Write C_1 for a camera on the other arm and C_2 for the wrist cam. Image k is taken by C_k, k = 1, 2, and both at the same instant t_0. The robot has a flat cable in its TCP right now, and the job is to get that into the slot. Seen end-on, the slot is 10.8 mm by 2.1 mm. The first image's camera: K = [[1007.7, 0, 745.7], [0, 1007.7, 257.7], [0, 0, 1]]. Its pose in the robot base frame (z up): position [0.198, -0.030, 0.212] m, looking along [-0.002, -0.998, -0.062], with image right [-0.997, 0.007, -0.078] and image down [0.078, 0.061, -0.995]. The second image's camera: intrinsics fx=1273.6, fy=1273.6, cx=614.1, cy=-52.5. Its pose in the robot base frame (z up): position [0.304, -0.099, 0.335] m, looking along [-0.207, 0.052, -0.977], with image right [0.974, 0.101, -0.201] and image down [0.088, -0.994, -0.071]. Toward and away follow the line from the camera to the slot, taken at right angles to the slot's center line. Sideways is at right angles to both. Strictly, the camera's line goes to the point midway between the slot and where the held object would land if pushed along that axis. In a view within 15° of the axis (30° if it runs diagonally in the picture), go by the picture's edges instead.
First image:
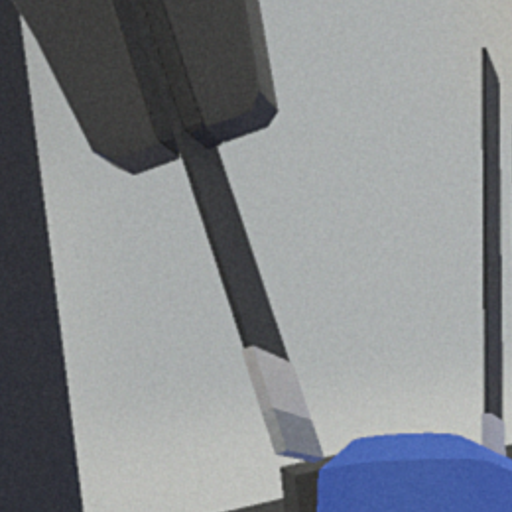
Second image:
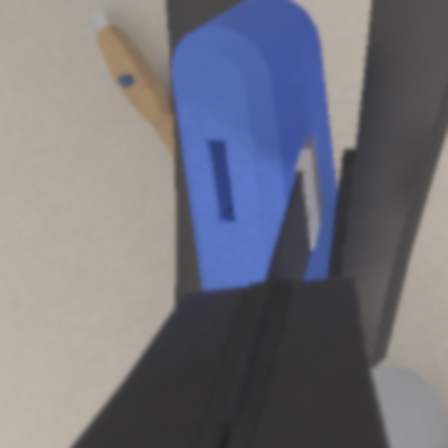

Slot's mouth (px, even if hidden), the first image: (447, 452)
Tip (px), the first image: (301, 456)
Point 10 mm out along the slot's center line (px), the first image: (448, 347)
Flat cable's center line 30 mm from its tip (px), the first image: (207, 172)
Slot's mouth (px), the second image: (221, 181)
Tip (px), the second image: (314, 174)
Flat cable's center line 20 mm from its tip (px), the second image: (293, 252)
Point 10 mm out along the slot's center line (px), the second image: (176, 219)
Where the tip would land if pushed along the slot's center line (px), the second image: (315, 172)
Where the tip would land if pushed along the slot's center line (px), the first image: (301, 460)
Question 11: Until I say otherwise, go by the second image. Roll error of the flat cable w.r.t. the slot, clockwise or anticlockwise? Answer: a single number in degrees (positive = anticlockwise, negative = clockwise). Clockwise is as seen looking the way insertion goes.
0
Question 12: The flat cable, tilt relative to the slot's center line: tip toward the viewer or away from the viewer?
Away
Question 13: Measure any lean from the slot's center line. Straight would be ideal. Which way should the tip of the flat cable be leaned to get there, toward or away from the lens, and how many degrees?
Toward the lens, 15°
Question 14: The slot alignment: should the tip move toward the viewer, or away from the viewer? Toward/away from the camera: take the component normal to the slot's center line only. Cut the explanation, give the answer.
Away
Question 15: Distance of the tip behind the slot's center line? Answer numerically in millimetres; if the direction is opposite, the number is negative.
-11.0
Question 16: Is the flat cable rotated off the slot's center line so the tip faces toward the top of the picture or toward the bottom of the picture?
Up
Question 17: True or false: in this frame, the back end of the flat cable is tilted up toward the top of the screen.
False
